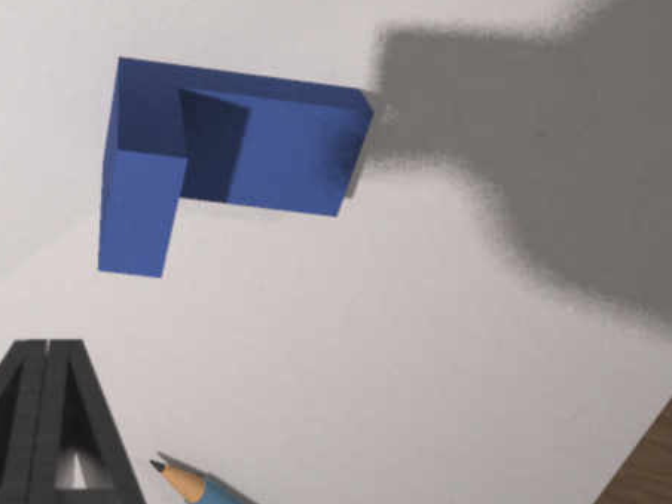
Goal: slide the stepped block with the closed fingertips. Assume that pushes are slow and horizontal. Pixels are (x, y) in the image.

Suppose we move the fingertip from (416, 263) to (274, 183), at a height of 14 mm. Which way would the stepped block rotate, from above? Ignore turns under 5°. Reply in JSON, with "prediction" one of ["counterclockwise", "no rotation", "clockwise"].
{"prediction": "no rotation"}

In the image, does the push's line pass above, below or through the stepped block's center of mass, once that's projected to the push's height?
Through it

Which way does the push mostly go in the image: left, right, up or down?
left
